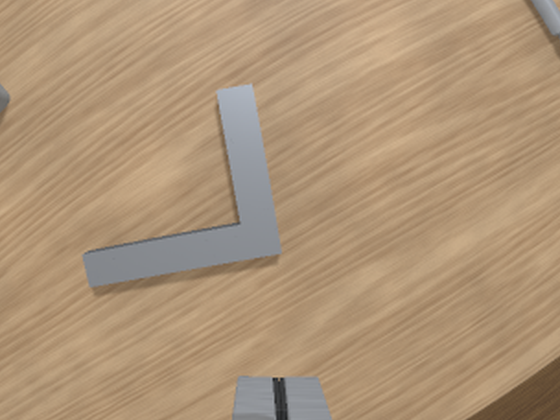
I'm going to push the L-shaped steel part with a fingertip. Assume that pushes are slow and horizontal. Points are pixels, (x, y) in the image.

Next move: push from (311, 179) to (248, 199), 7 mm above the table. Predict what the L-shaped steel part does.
It slides along with almost no turn.
